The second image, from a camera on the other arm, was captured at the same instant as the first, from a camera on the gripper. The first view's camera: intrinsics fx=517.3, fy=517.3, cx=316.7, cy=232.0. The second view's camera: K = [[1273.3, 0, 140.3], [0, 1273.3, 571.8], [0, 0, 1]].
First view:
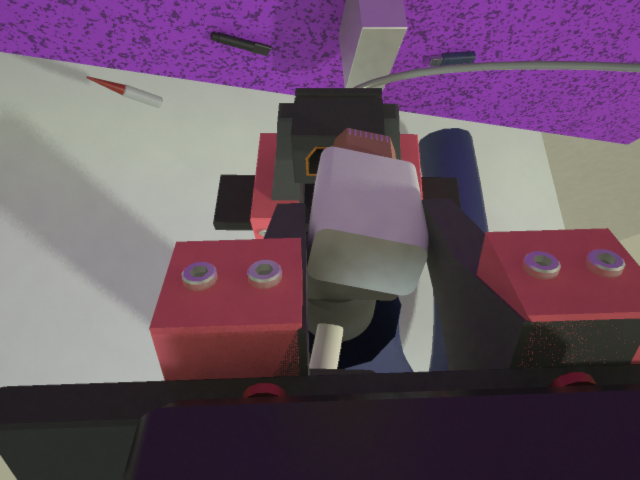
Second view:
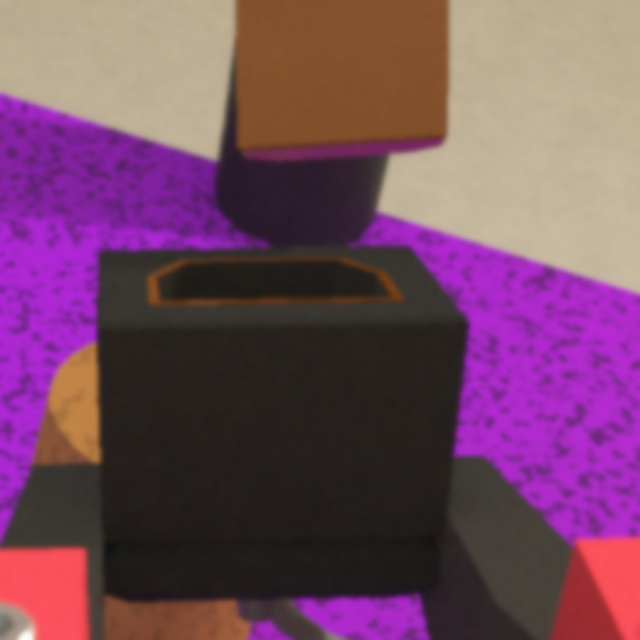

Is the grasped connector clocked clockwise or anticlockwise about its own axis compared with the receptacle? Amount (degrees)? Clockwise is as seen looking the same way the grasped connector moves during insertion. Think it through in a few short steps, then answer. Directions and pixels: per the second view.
Across its tip, its midline runs from [244, 157] to [444, 144]
Matched to the receptacle, that would run from [243, 155] to [442, 147]
So it's rolled about 11° clockwise
So: 11° clockwise
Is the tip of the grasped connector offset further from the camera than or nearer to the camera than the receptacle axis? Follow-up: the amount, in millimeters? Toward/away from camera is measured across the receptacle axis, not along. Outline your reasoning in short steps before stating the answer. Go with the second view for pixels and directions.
The second view: tip at [343, 151], receptacle at [268, 279]
The first view: tip at [364, 148], receptacle at [337, 161]
Let g be the gap along the axis, d the offset away from the second view's camera, and s the offset to the right in the second view
s ≈ 5.4 mm
In the second view it looks 10.4 mm out along the axis: 0.96 g + 0.28 d - 0.01 s = 10.4
In the first view it looks -3.7 mm out along the axis: 0.7 g - 0.71 d + 0.1 s = -3.7
Solving: g = 7.1 mm, d = 13.0 mm
So: 13.0 mm further
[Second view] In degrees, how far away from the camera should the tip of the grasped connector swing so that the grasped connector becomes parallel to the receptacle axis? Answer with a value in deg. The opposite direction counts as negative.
17
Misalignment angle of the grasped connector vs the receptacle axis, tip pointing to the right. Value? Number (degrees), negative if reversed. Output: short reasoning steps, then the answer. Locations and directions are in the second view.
Tip at [343, 151]
10 mm back along its center line: [342, 21]
If it were straight, that would be at [351, 19]
The difference has a component of 8.5 px to the left
At about 12.67 px/mm, that's 8.5 / 12.67 = 0.7 mm
Its tail end leans asin(0.7 / 10) = 4° that way, so its tip points to the right
So: 4
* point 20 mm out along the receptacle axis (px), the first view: [336, 213]
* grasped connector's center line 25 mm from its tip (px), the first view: [365, 195]
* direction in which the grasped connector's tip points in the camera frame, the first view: [0.07, -0.57, 0.82]
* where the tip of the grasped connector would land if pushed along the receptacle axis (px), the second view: [337, 237]
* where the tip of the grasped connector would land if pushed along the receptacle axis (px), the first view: [363, 130]
